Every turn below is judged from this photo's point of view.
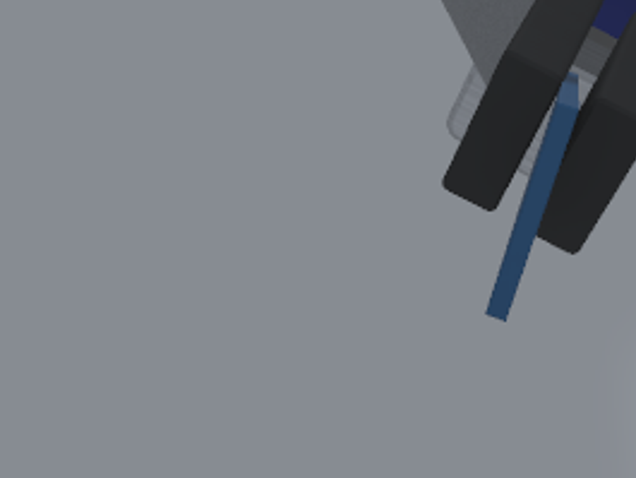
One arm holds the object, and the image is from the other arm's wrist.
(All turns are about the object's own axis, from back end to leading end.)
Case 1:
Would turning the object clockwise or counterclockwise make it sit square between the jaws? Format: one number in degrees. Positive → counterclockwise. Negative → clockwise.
-9
